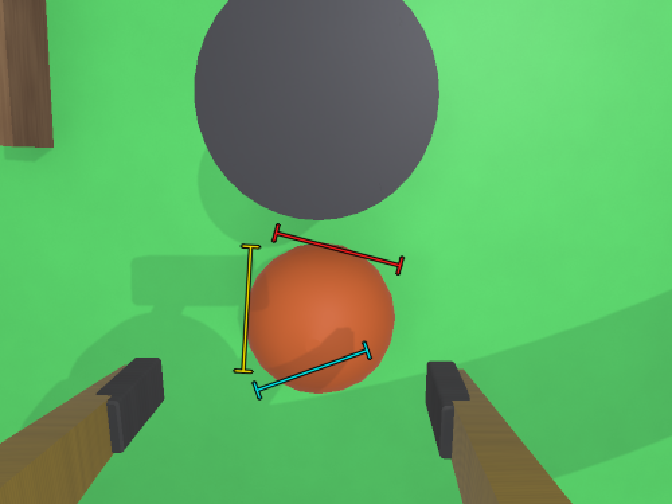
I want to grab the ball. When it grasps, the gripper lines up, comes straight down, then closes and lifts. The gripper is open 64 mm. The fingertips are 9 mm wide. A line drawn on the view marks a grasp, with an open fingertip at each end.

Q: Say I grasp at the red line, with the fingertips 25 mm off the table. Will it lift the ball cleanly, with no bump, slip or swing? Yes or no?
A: No
